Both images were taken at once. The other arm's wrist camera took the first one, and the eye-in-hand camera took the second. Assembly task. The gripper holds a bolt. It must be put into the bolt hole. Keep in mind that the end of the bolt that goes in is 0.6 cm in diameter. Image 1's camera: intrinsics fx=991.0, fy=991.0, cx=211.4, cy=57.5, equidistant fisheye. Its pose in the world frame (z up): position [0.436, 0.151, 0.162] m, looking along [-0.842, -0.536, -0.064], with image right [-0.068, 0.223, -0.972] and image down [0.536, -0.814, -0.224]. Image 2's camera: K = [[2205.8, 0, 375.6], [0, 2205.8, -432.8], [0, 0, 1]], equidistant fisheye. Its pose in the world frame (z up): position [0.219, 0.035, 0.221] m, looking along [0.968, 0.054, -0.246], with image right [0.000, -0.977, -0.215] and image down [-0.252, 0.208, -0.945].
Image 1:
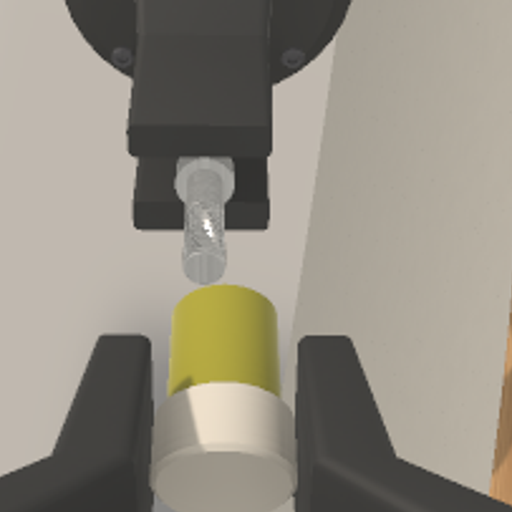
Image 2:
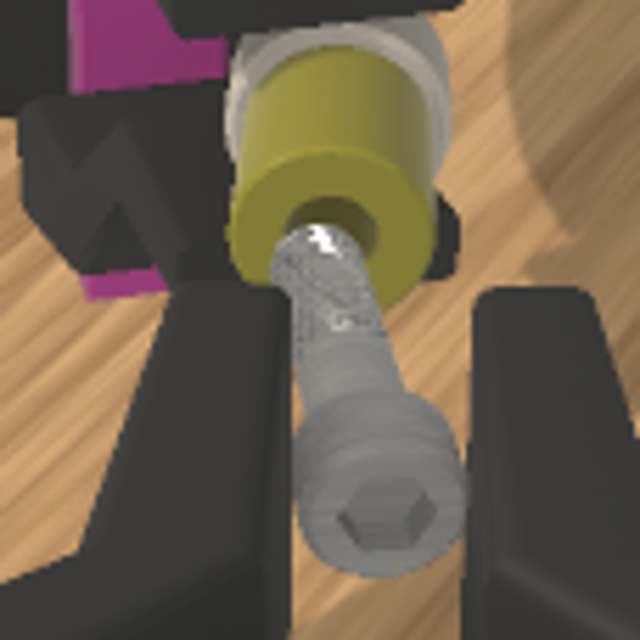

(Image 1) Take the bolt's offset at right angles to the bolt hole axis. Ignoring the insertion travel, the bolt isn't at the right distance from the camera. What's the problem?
It's too close to the camera.

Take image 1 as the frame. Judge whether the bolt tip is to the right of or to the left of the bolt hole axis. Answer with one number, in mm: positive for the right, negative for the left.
-2.9

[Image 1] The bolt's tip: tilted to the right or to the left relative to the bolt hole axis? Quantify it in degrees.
1 degree right

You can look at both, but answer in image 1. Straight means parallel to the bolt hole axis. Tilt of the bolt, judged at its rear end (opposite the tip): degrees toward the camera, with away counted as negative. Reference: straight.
-10°

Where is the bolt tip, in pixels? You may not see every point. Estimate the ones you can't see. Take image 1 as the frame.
(204, 268)

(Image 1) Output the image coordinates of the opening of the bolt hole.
(224, 318)

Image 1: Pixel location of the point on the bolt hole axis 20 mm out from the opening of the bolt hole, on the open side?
(225, 217)

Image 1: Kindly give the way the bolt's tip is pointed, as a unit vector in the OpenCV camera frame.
[0.00, 0.40, -0.92]

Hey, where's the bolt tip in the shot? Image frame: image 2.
(315, 263)

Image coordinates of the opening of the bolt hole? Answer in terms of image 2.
(331, 238)

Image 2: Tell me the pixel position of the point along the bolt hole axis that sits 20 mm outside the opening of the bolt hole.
(321, 398)

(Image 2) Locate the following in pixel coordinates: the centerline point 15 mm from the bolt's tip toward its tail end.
(350, 385)

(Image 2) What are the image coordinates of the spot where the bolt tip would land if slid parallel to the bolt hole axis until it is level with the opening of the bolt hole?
(320, 201)

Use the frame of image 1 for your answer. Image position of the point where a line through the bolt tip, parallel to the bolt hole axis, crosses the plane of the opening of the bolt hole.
(202, 314)

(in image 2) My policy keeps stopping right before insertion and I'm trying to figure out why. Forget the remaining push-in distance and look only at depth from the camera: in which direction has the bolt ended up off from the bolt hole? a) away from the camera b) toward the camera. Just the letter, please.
b

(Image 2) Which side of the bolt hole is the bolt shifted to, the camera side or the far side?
The camera side, 2.8 mm.

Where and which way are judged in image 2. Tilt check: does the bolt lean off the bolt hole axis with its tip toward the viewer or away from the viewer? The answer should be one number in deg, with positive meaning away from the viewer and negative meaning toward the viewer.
1
